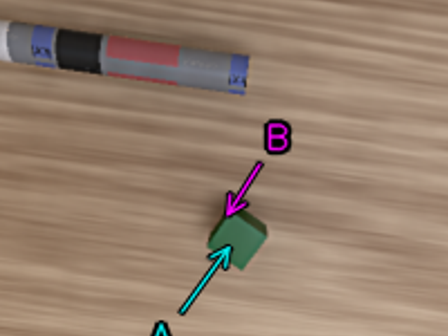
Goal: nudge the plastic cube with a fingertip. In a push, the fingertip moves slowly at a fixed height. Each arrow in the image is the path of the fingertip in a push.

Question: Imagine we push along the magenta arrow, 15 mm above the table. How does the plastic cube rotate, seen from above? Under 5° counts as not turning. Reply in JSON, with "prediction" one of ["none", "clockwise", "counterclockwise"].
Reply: {"prediction": "counterclockwise"}

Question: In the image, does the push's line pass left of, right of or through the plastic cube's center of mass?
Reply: Left of it

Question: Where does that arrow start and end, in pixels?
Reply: From (259, 164) to (228, 214)
